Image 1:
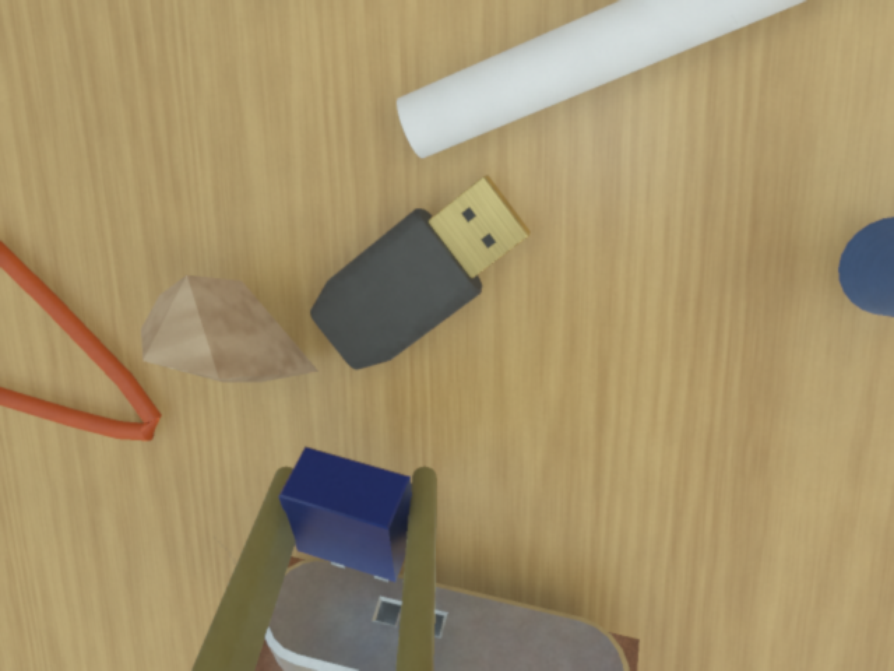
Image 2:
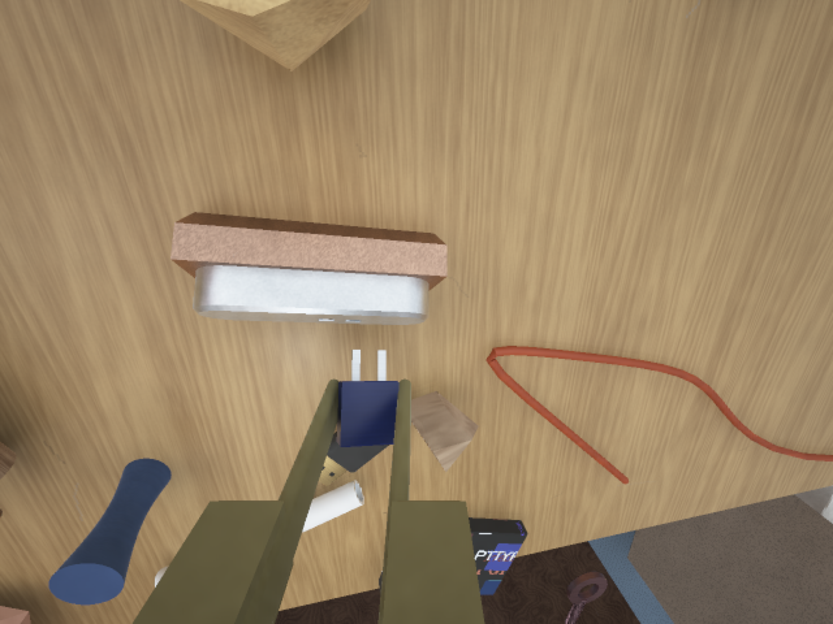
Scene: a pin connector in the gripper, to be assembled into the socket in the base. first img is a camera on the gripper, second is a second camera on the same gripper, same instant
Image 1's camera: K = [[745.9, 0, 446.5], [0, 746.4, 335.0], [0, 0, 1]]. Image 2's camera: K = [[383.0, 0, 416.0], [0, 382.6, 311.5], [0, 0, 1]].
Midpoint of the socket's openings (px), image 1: [409, 616]
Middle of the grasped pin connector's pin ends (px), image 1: [361, 566]
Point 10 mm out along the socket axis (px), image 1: [407, 594]
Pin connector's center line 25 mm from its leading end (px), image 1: [346, 494]
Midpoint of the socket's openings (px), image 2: [339, 320]
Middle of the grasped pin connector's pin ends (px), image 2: [368, 350]
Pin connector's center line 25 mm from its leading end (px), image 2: [367, 433]
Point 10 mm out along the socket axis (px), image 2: [338, 353]
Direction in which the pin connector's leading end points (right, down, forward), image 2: [0.00, -0.99, 0.17]
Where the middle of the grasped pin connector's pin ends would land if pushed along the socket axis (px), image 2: [369, 322]
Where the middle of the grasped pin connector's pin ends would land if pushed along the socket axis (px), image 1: [366, 586]
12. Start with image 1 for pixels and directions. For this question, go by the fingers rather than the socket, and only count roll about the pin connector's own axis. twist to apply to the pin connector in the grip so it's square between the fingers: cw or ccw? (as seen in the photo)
ccw
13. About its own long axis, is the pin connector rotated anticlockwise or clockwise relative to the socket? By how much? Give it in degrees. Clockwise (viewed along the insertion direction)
Clockwise, 4°
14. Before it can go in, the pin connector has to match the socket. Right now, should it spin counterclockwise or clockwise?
counterclockwise
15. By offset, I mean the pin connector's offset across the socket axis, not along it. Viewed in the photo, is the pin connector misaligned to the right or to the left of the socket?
Left
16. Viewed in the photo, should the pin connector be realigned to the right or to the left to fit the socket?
Right
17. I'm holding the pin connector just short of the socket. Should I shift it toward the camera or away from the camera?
I should shift it toward the camera.
